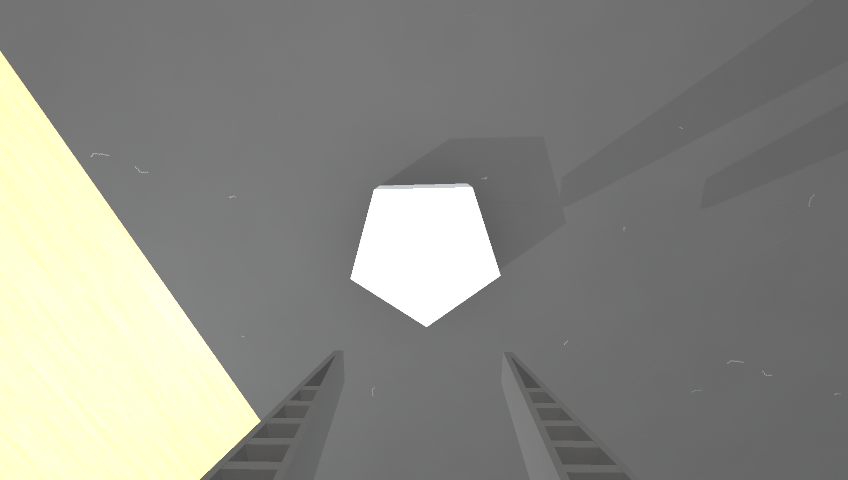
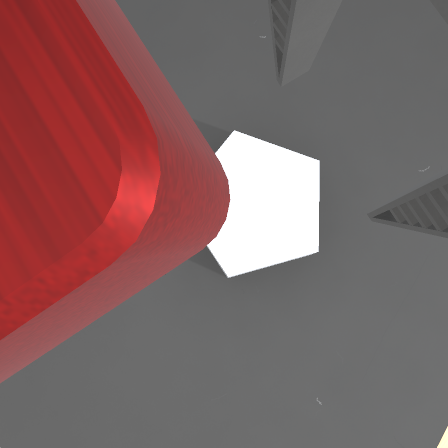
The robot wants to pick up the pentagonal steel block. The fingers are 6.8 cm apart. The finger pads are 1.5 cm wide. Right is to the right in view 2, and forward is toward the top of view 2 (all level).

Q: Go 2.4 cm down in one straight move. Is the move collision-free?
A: Yes.
